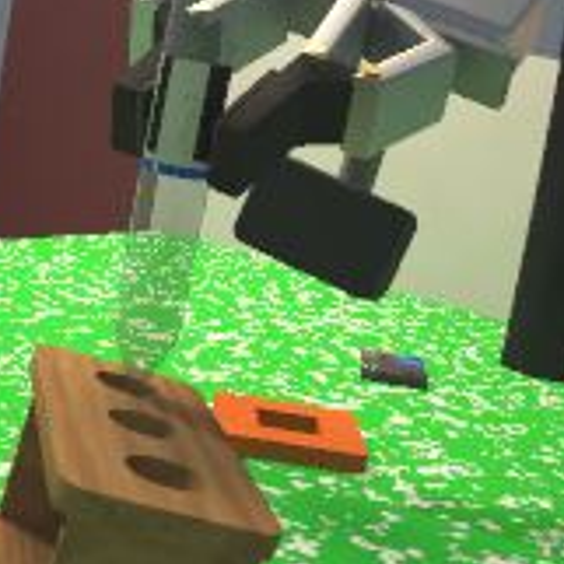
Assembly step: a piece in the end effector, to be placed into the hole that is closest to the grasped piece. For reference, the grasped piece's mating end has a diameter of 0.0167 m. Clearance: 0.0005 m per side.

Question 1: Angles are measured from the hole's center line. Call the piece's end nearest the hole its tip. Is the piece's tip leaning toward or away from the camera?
It's leaning away from the camera.
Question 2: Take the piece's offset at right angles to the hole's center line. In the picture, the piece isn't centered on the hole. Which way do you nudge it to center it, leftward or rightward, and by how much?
Leftward, 2 mm
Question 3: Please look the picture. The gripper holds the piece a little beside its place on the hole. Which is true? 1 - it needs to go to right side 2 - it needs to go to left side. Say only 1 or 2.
2
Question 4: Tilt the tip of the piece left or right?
Left
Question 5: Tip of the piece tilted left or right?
Right
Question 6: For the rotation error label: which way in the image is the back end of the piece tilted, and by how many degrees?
Left, 7.5°
